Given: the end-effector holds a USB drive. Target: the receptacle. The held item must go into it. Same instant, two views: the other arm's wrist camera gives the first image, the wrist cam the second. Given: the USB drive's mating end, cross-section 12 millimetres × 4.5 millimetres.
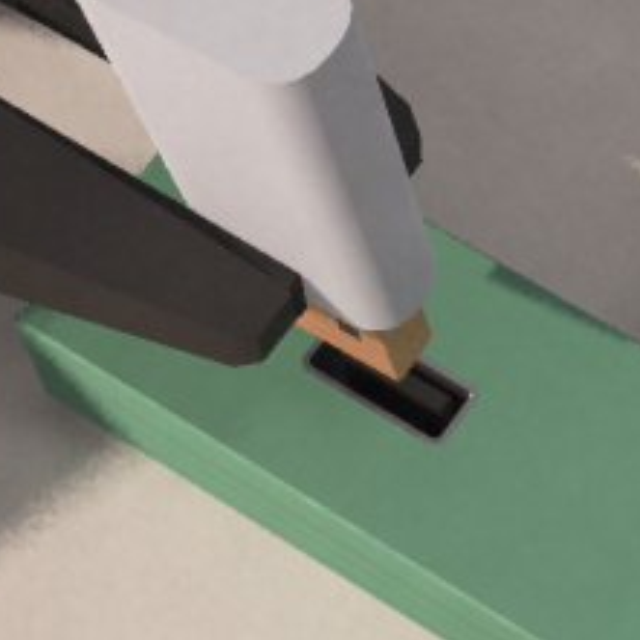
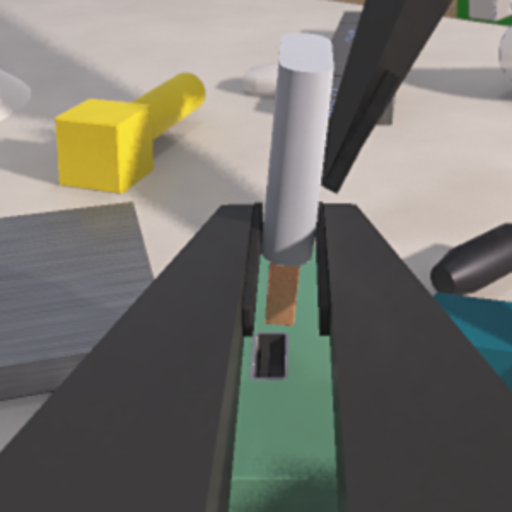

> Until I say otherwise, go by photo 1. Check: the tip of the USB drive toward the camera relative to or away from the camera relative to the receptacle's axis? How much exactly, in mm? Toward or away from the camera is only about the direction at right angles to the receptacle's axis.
0.4 mm toward
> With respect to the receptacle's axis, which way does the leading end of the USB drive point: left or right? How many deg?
7 degrees right
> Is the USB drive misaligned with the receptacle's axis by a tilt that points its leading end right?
Yes
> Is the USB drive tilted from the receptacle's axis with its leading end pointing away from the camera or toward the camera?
Away
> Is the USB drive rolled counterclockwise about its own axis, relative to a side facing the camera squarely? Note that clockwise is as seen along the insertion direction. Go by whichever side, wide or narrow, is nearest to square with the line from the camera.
Yes
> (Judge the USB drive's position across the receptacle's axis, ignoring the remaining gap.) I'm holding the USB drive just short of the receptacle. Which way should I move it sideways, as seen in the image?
Right.
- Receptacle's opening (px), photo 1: (389, 378)
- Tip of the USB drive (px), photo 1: (351, 323)
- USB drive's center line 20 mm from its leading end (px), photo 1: (293, 189)
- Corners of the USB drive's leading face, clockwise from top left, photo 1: (304, 264), (434, 336), (400, 384), (270, 310)
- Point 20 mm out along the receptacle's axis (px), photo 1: (373, 247)
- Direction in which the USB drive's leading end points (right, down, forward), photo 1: [0.11, 0.34, 0.93]
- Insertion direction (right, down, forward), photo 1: [0.00, 0.39, 0.92]
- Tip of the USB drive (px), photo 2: (280, 303)
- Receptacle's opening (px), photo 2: (270, 355)
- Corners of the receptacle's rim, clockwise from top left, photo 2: (256, 334), (286, 334), (284, 378), (252, 378)
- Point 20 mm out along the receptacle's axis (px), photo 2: (267, 243)
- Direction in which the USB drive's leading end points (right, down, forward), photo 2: [-0.09, 0.95, 0.28]
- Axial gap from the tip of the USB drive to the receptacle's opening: 10.3 mm
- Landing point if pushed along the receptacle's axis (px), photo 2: (280, 360)
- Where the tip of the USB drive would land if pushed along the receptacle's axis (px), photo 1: (360, 386)
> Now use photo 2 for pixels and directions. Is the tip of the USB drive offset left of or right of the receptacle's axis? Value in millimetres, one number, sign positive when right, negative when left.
1.8
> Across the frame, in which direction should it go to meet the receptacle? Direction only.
left
